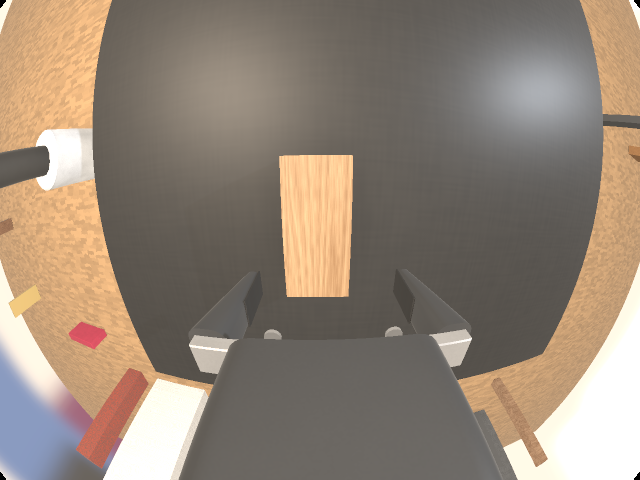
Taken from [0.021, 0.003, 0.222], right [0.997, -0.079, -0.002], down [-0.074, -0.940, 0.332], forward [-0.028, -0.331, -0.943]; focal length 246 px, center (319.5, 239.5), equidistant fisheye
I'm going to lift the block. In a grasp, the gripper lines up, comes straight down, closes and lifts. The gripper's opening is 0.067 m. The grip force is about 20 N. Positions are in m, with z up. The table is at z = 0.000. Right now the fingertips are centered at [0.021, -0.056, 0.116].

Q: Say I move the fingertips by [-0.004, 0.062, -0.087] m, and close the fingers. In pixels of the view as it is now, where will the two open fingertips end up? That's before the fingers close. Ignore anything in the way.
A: [270, 156] and [357, 154]

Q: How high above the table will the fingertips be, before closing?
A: 0.029 m

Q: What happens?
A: It's held firmly, and lifts cleanly.

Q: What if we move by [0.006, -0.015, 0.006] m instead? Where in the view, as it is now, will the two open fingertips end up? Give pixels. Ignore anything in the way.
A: [277, 314] and [407, 310]

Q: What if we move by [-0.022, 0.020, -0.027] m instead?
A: [231, 231] and [345, 229]
